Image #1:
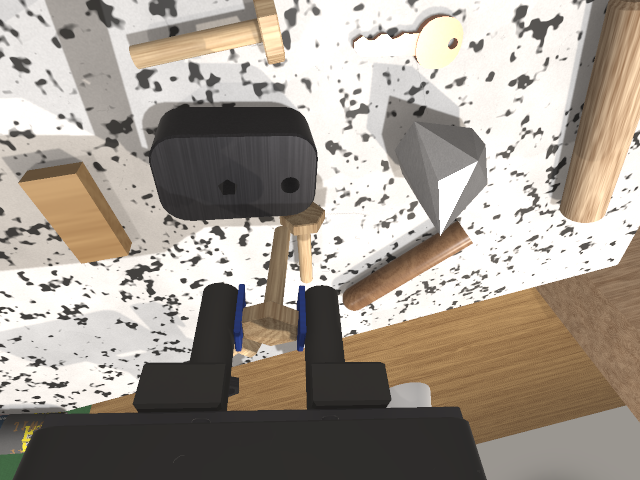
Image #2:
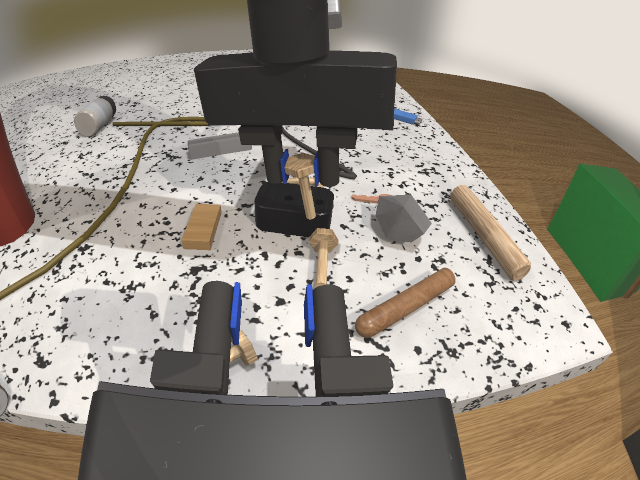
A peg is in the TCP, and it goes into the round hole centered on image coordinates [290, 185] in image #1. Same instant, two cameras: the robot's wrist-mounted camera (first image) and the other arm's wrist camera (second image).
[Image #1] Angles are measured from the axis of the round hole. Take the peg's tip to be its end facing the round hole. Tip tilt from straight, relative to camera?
4° toward the camera.
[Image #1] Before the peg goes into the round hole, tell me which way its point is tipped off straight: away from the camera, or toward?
Toward
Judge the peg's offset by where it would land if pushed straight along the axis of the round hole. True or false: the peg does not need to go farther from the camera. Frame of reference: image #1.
True
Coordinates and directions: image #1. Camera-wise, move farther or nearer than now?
Nearer
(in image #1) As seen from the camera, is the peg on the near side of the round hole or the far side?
far
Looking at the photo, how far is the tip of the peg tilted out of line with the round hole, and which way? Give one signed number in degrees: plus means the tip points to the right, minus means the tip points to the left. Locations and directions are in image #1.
11°
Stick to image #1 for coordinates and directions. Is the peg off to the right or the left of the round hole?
It's off to the left.
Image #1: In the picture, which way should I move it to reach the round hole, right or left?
right
